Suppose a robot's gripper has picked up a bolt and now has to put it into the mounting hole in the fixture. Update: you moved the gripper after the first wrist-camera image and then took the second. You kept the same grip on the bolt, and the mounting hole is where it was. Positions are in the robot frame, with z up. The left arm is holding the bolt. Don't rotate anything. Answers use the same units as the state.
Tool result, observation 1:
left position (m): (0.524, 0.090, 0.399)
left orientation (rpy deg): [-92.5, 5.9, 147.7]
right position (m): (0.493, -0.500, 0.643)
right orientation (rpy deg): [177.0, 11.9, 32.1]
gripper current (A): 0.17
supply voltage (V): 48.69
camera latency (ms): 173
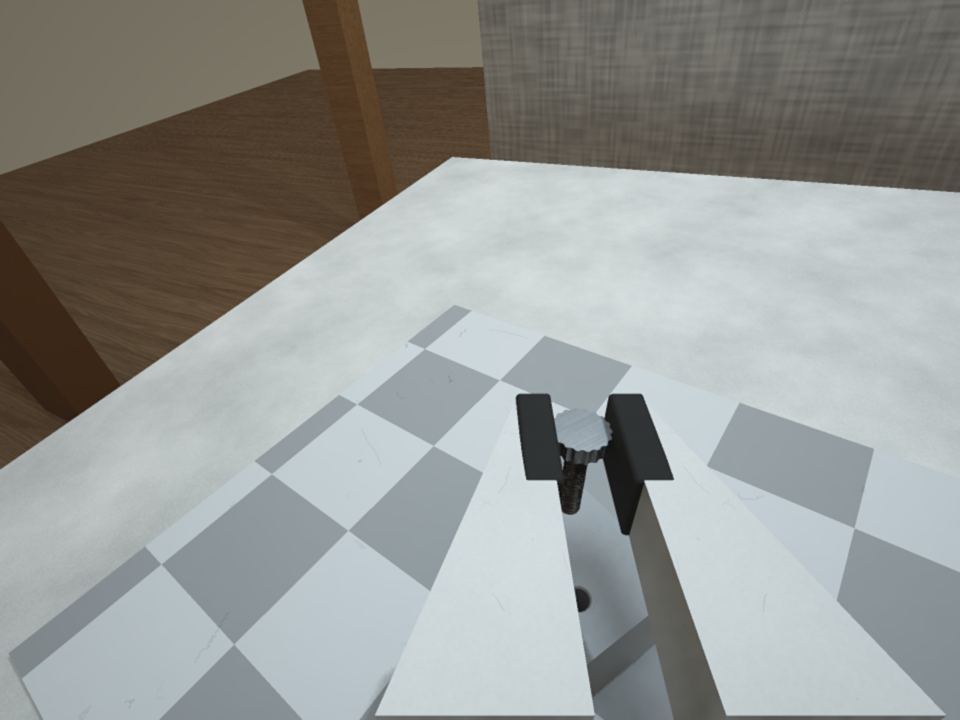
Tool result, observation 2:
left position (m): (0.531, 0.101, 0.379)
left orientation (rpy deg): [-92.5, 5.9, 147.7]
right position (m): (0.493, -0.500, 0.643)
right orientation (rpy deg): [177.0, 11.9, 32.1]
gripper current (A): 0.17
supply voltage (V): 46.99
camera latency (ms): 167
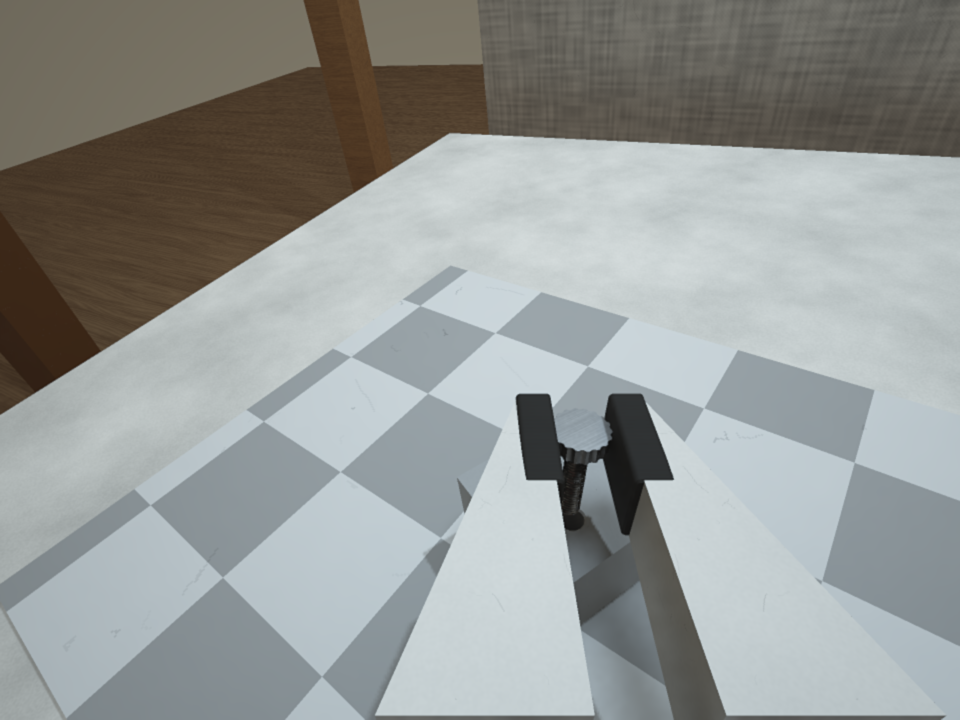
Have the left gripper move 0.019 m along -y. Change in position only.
(0.000, -0.019, 0.000)
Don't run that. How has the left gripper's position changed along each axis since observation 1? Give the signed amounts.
(0.007, 0.011, -0.020)
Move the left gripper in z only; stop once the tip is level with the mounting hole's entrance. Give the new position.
(0.531, 0.101, 0.372)
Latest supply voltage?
46.99 V
